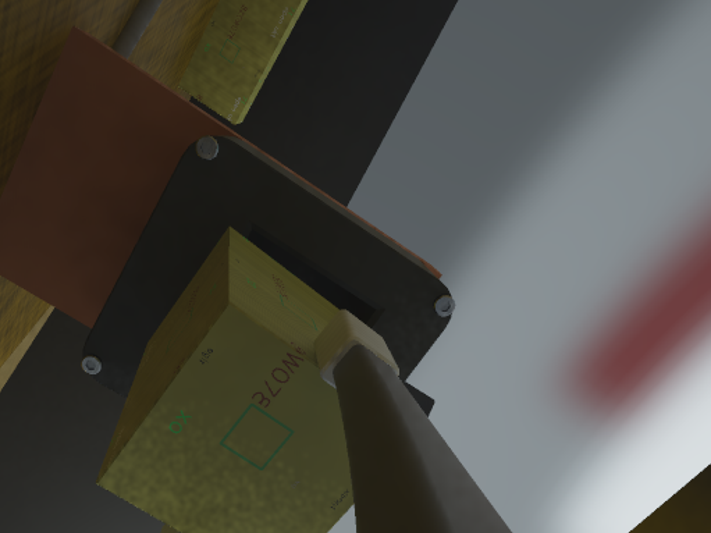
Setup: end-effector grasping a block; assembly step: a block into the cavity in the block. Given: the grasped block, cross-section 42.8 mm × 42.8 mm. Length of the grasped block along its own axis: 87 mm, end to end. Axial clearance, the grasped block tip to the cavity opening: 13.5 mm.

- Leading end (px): (245, 327)
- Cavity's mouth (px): (275, 332)
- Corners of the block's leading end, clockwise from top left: (229, 225), (343, 312), (259, 417), (147, 342)
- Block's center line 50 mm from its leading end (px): (249, 387)
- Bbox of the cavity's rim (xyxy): [178, 229, 376, 424]
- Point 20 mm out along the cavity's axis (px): (274, 350)
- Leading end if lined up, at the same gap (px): (274, 344)
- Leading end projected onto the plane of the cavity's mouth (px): (248, 316)
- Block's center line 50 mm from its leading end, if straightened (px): (231, 383)
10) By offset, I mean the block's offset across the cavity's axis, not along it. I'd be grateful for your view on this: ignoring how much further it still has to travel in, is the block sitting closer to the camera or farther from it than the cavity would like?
closer
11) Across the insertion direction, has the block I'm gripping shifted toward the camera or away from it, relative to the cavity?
It has shifted toward the camera.
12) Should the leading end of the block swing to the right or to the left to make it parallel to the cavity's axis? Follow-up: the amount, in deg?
Right, 5°
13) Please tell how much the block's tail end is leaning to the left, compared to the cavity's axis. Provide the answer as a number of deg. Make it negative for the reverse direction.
-5
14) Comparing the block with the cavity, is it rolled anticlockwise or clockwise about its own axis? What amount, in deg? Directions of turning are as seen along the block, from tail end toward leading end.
Clockwise, 5°
